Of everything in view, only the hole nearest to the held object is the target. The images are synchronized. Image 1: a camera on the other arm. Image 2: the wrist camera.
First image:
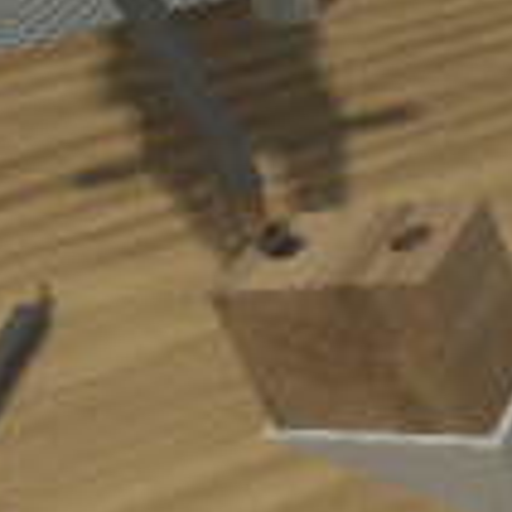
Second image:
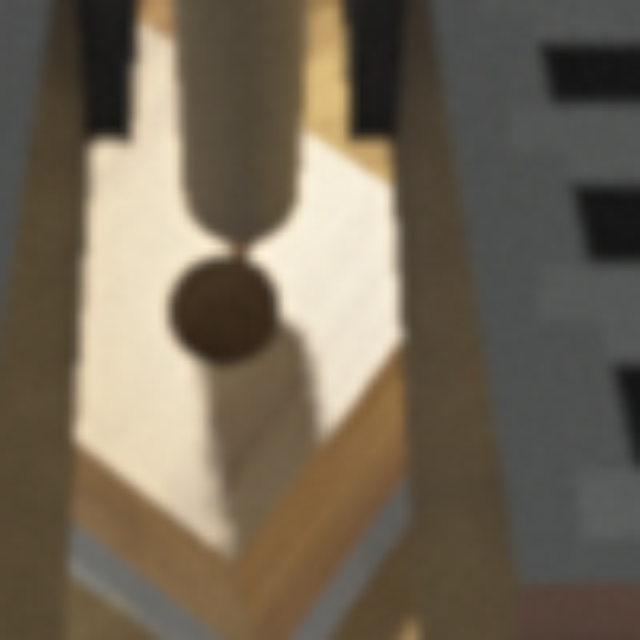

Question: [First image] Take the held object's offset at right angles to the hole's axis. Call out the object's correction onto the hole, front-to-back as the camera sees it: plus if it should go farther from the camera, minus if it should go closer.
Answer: +2.4 mm

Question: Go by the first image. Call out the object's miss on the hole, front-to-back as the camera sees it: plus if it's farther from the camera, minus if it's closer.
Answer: -2.4 mm

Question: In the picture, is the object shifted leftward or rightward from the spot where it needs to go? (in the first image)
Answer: It's shifted leftward.

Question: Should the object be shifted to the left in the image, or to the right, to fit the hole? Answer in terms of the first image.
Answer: It should be shifted to the right.

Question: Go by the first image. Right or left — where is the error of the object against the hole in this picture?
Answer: Left

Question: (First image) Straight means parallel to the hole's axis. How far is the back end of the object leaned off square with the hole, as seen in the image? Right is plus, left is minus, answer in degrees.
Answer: -4.1°

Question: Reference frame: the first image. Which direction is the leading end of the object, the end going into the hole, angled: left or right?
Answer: right

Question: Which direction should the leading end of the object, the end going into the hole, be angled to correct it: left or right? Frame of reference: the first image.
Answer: left
